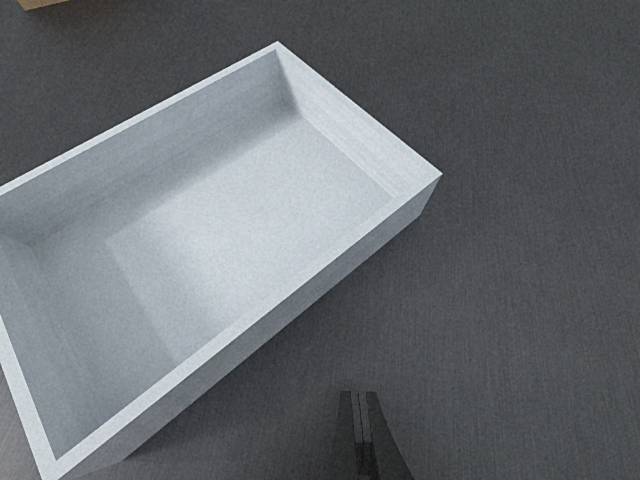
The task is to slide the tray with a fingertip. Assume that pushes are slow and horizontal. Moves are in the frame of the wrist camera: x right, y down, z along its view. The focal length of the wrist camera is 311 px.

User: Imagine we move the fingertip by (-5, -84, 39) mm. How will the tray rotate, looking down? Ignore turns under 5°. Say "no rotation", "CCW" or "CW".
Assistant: CCW

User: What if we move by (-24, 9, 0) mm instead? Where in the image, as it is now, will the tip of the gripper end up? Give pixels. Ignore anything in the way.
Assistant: (283, 434)
